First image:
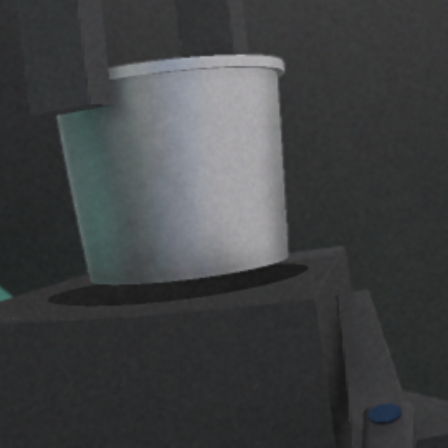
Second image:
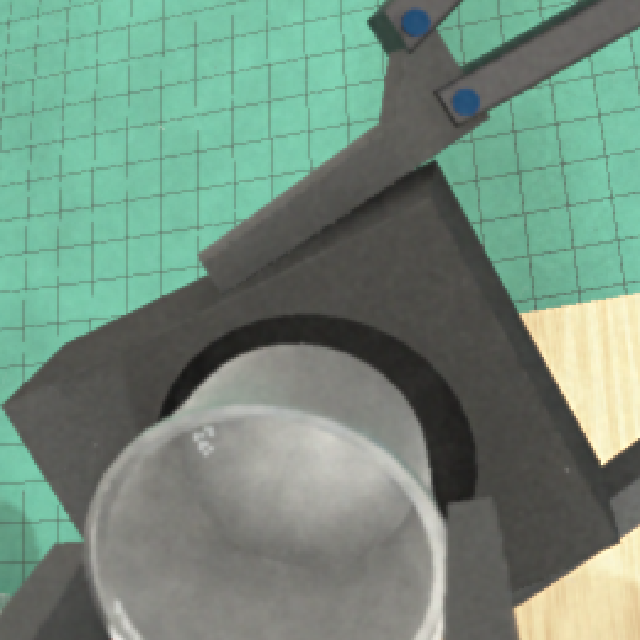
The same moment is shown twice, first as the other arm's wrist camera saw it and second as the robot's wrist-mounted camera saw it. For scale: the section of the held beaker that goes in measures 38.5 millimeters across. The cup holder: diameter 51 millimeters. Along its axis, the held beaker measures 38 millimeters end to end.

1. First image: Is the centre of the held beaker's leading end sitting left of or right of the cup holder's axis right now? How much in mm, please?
right, 2.6 mm
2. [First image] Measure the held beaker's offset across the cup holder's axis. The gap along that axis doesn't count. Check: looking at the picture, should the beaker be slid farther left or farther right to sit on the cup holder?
Farther left
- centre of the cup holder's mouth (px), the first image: (178, 284)
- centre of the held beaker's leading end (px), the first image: (189, 269)
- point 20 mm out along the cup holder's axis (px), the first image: (164, 184)
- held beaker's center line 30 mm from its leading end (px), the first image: (169, 118)
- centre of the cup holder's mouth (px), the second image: (313, 467)
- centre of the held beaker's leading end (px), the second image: (301, 460)
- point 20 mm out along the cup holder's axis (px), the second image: (297, 522)
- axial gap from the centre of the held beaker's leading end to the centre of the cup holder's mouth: 2.7 mm
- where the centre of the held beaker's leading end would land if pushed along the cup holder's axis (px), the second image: (303, 453)
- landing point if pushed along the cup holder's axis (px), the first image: (191, 282)
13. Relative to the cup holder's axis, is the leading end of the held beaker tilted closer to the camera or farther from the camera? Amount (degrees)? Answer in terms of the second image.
0°
